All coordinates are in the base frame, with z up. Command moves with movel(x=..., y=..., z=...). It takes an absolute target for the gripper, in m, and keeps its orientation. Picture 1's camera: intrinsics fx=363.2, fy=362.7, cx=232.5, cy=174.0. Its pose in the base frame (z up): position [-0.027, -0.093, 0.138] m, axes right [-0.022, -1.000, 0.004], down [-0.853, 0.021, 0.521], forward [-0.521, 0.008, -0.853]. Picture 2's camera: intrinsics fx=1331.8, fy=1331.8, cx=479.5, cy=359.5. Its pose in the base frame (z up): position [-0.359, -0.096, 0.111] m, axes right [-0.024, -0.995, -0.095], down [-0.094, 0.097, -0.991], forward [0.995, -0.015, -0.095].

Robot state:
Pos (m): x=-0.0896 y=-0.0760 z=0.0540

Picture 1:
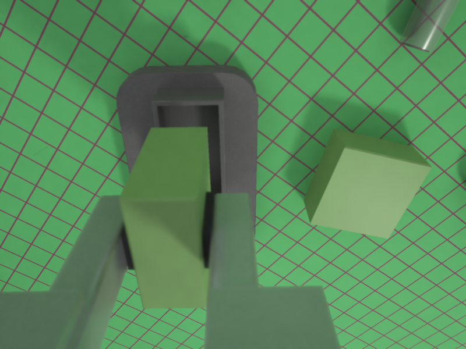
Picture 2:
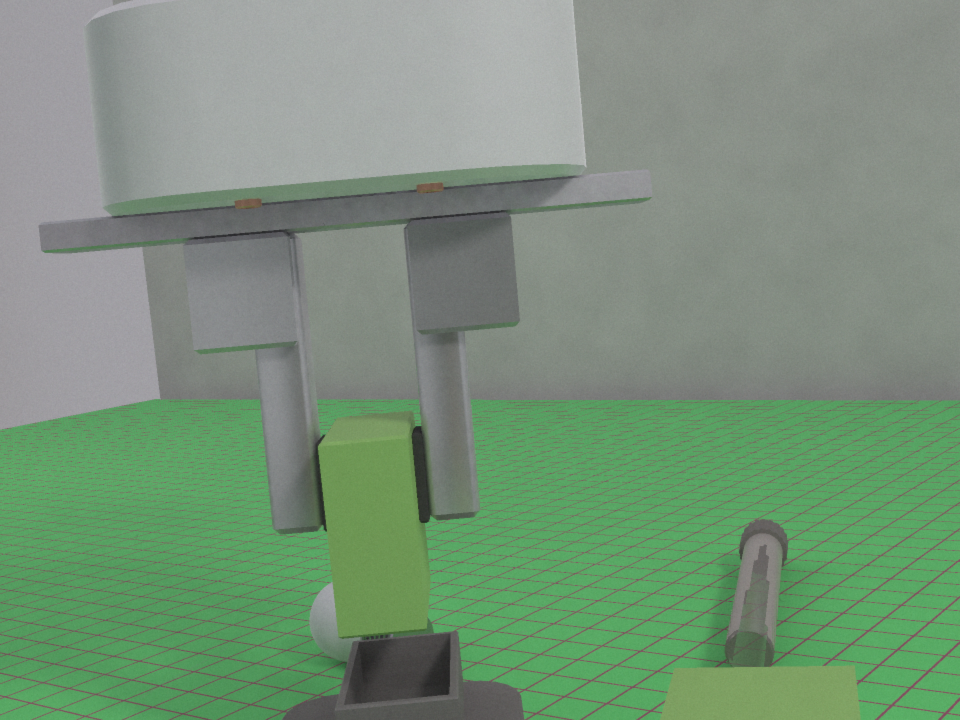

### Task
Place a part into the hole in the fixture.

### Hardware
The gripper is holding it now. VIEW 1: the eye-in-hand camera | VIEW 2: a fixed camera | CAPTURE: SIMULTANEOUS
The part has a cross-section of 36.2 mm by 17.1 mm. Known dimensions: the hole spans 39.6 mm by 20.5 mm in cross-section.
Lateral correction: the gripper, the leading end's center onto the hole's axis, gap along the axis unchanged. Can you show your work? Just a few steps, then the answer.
Now at x=-0.0896 y=-0.0760 z=0.0540
Move by x=0.0004 y=-0.0015 z=0.0000
x: -0.0896 + 0.0004 = -0.0892
y: -0.0760 - 0.0015 = -0.0775
z: 0.0540 + 0.0000 = 0.0540
Final answer: movel(x=-0.0892, y=-0.0775, z=0.0540)

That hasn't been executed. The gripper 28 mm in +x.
movel(x=-0.0616, y=-0.0760, z=0.0540)
